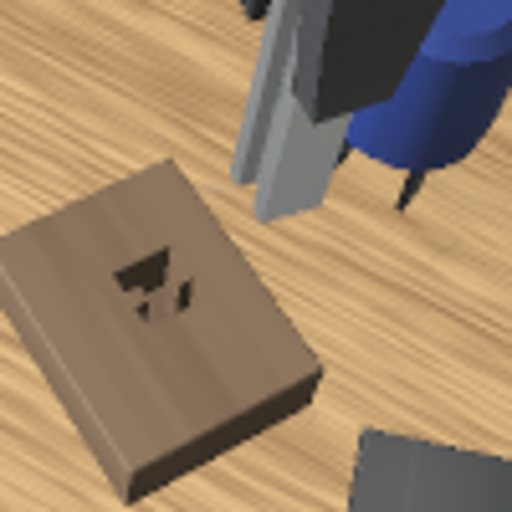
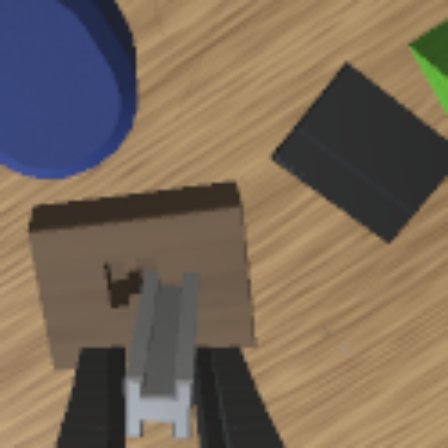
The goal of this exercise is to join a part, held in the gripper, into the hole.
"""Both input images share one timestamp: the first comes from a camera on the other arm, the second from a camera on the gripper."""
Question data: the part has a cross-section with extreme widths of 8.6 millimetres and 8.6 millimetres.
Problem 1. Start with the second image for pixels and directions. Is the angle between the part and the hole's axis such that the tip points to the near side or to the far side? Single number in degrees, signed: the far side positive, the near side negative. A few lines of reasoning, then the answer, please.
If it were straight, the part would be seen about 28° from end-on
It's seen about 23° from end-on
Its rear end leans 28 - 23 = 5° to the near side, so its tip points to the far side
Answer: 5

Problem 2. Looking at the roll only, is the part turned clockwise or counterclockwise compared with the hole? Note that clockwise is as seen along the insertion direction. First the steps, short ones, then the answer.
Across its tip, its midline runs from [144, 294] to [197, 296]
Matched to the hole, that would run from [145, 298] to [197, 293]
So it's rolled about 8° clockwise
Answer: clockwise

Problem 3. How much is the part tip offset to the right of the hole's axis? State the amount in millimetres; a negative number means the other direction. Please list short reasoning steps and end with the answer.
Tip at [171, 295], hole at [133, 282]
Gap along the axis ≈ 26.2 mm
Pushed straight in, it lands at [164, 230]
Its miss has a component of 34.7 px right
Scale that way ≈ 5.31 px/mm
Offset = 34.7 / 5.31 = 6.5 mm
Answer: 6.5

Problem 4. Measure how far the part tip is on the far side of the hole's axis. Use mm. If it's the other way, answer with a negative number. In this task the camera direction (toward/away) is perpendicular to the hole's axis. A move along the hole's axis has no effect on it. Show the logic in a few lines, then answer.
The second image: tip at [171, 295], hole at [133, 282]
The first image: tip at [274, 192], hole at [159, 285]
Let g be the gap along the axis, d the offset away from the second image's camera, and s the offset to the right in the second image
s ≈ 6.5 mm
In the second image it looks 2.3 mm out along the axis: 0.46 g + 0.89 d - 0.03 s = 2.3
In the first image it looks 13.6 mm out along the axis: 0.5 g - 0.49 d - 0.71 s = 13.6
Solving: g = 26.0 mm, d = -10.6 mm
Answer: -10.6
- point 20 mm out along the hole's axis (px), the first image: [171, 208]
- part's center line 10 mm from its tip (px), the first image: [290, 137]
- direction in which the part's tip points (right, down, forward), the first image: [-0.12, 0.61, 0.79]
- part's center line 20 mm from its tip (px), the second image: [165, 348]
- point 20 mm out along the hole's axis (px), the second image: [134, 335]
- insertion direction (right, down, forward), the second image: [0.00, -0.24, 0.97]
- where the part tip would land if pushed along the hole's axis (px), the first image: [247, 294]

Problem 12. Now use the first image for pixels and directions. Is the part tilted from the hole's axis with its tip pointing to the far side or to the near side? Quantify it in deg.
near side, 7°

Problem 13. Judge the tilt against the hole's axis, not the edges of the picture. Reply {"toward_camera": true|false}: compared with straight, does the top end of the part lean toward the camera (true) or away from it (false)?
{"toward_camera": false}
